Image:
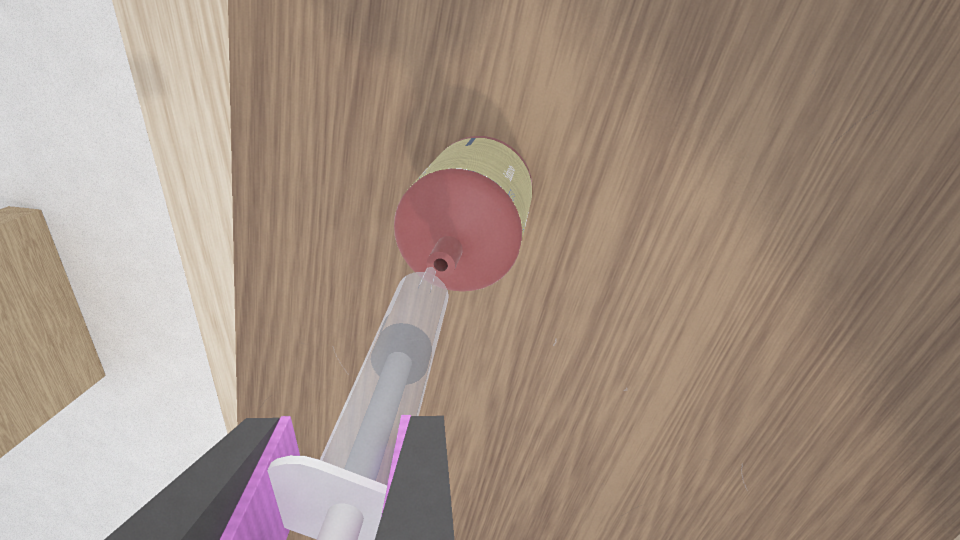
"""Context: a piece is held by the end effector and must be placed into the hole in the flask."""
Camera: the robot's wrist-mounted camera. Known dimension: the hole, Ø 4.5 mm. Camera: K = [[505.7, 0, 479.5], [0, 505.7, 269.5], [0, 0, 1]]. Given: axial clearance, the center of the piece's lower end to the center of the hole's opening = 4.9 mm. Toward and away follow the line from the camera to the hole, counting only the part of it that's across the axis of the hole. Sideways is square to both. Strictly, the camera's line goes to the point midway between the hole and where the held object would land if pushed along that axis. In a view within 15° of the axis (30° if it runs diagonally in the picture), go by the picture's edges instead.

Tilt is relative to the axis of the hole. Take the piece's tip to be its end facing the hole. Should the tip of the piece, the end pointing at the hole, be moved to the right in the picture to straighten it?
Yes

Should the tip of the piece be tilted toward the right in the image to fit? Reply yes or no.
yes

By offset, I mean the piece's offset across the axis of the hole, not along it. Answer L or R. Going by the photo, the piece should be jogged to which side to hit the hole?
R

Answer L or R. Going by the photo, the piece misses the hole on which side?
L

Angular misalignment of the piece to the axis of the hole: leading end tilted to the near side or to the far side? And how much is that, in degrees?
3 degrees to the far side

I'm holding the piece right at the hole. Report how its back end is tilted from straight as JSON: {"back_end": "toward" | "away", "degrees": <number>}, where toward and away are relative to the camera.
{"back_end": "toward", "degrees": 3}
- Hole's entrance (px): [440, 265]
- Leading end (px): [430, 271]
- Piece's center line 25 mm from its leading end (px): [415, 315]
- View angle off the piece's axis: 29 degrees
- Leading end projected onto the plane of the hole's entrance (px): [434, 264]
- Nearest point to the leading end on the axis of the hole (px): [436, 272]
